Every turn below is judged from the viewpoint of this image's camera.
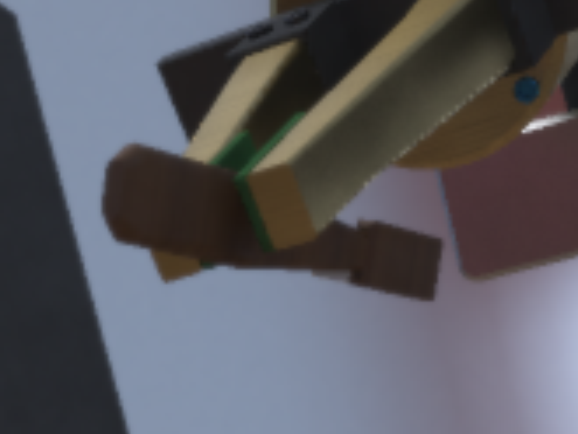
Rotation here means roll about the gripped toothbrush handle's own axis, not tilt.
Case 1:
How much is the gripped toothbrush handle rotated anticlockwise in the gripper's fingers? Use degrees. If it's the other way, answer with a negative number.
-20
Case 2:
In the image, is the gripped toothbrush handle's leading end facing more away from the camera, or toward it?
toward
